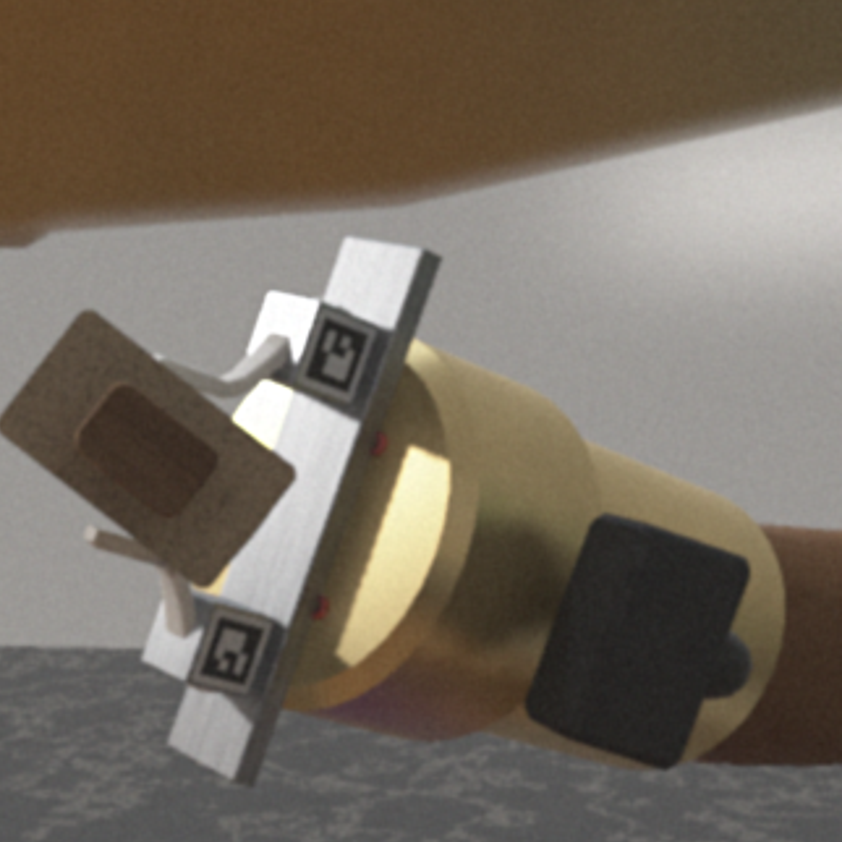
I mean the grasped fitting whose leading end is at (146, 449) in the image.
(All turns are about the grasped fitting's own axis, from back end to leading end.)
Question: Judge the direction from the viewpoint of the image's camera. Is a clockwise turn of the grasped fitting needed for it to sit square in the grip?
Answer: no
